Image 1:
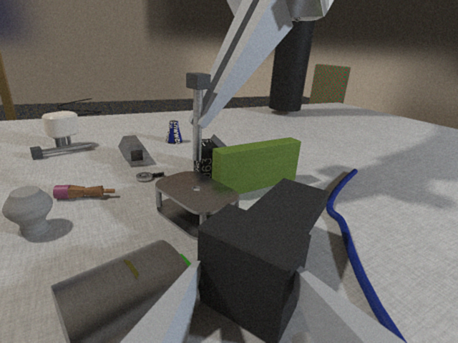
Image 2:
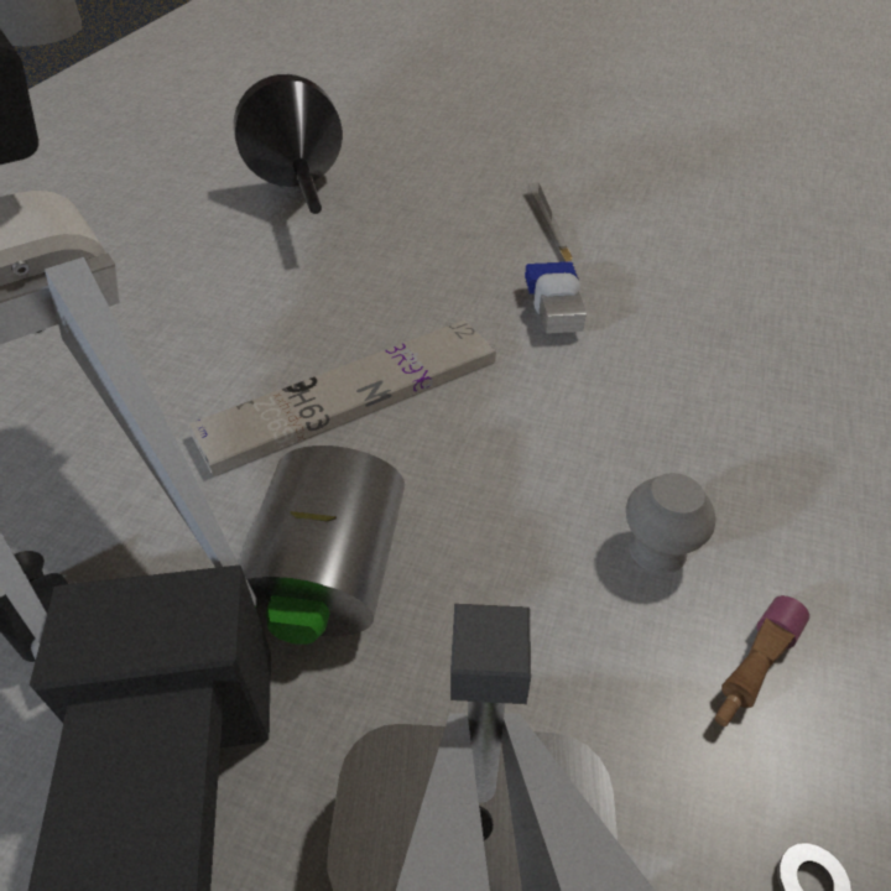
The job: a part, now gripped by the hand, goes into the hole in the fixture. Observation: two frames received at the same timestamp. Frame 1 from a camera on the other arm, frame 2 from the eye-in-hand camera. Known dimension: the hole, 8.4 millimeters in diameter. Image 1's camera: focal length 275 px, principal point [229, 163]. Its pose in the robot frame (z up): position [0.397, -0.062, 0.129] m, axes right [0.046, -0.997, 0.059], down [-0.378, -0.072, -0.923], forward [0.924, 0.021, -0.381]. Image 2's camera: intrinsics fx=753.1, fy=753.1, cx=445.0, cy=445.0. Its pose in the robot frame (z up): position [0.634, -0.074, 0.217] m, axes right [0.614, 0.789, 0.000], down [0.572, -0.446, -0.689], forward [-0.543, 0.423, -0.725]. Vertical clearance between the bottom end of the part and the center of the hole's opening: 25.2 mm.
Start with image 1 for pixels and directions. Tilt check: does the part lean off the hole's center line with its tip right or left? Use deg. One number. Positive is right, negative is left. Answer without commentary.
0
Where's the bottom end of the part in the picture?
[196, 159]
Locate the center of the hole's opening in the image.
[196, 188]
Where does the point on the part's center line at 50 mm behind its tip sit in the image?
[198, 93]
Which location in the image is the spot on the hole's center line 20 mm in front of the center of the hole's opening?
[196, 165]
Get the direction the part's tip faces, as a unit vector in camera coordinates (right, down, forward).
[-0.06, 0.92, 0.38]
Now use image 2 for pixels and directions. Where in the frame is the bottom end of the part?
[480, 786]
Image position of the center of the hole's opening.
[475, 823]
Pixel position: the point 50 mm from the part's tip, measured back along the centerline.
[488, 678]
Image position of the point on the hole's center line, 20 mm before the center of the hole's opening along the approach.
[478, 794]
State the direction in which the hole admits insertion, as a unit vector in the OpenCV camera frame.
[0.00, 0.69, 0.73]
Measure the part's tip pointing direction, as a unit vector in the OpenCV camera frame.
[0.01, 0.69, 0.73]
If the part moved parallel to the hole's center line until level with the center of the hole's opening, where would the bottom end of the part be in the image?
[477, 824]
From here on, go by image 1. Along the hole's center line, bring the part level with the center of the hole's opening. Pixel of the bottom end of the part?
[196, 188]
